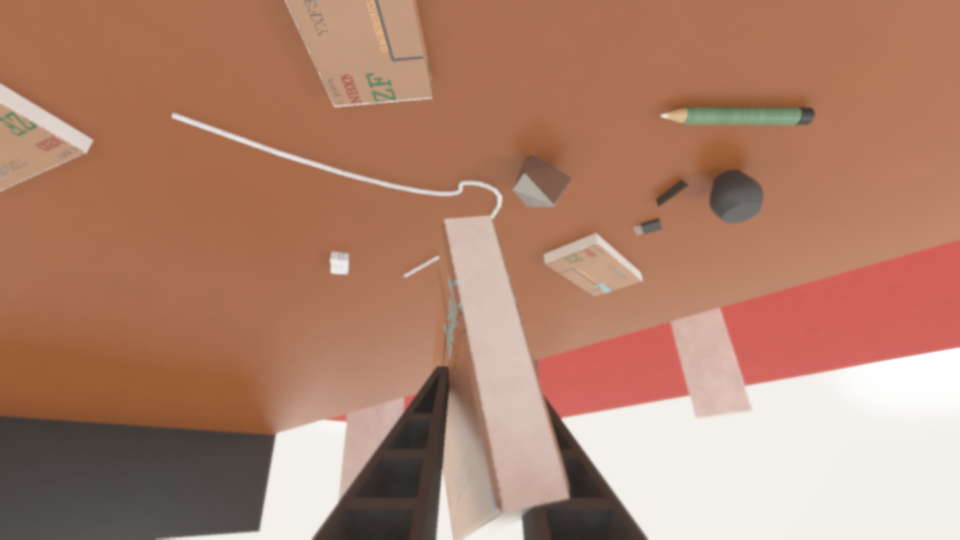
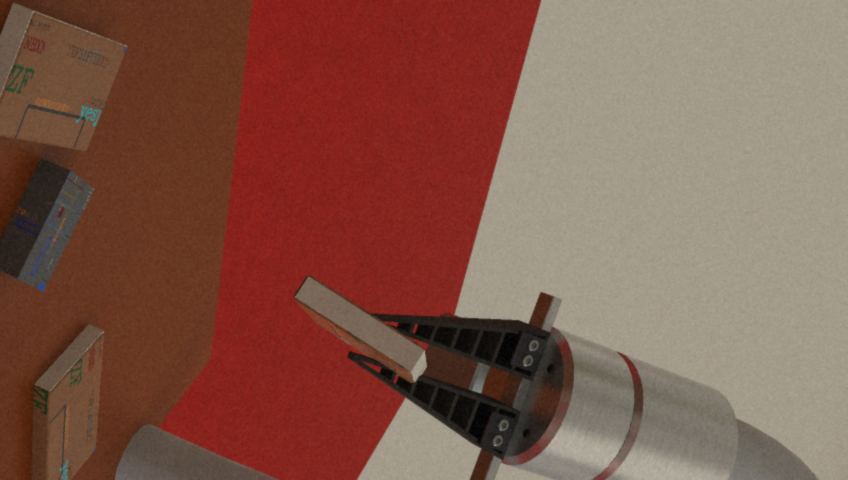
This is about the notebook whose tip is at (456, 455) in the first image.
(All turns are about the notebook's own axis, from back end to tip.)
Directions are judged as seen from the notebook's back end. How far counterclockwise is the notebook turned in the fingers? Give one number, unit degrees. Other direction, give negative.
11
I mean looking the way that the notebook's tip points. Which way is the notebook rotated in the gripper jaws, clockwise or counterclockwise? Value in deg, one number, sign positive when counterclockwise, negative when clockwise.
11
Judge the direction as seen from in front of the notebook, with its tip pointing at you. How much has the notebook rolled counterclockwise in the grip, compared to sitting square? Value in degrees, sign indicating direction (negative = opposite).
-11
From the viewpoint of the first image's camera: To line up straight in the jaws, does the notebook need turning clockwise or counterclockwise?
clockwise
